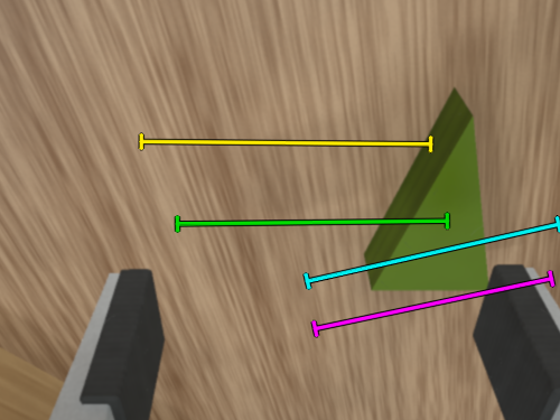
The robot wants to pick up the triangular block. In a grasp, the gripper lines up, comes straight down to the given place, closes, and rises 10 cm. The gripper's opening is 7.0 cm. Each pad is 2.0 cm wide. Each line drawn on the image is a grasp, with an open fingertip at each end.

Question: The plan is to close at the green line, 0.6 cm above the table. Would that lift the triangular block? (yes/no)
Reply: no
